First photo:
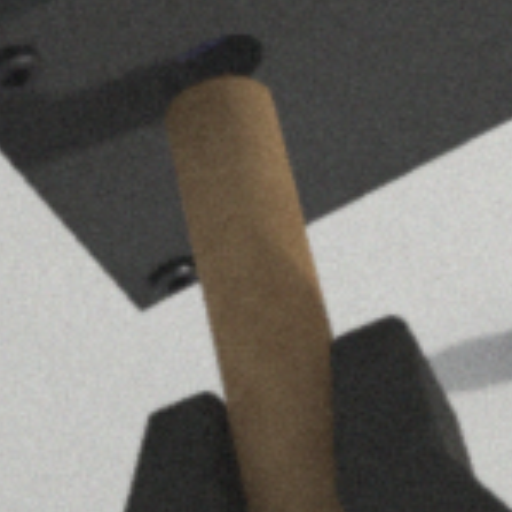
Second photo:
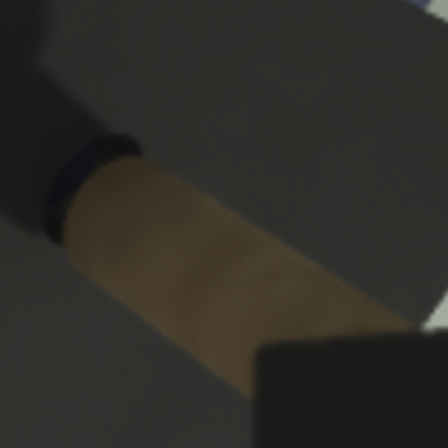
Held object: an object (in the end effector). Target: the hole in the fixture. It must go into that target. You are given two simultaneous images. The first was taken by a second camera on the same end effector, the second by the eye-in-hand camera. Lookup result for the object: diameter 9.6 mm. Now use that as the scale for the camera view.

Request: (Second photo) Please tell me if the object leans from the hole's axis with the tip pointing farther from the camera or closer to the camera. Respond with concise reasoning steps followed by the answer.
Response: If it were straight, the object would be seen about 56° from end-on
It's seen about 45° from end-on
Its back end leans 56 - 45 = 11° closer to the camera, so its tip points farther from the camera
Final answer: farther

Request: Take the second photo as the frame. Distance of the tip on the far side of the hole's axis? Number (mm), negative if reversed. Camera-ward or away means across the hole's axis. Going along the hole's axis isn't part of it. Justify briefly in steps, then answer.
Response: The second photo: tip at (108, 211), hole at (93, 191)
The first photo: tip at (216, 100), hole at (212, 70)
Let g be the gap along the axis, d the offset away from the second photo's camera, and s the offset downward in the second photo
s ≈ 0.4 mm
In the second photo it looks 1.9 mm out along the axis: 0.82 g + 0.58 d = 1.9
In the first photo it looks -0.9 mm across the axis (right is positive): 0.97 d - 0.24 s = -0.9
Solving: g = 2.9 mm, d = -0.8 mm
Final answer: -0.8
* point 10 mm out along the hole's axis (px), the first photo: (256, 161)
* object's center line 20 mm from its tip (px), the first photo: (262, 296)
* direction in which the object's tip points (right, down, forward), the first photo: [-0.22, -0.74, 0.63]
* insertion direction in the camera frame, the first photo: [-0.40, -0.74, 0.54]
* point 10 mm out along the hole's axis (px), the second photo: (179, 263)
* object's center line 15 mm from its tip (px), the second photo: (236, 299)
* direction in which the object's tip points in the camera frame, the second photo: [-0.51, -0.51, 0.70]
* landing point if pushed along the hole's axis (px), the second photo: (85, 191)
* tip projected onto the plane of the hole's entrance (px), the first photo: (204, 75)

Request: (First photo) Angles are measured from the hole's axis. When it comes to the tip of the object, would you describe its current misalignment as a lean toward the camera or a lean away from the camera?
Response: Away
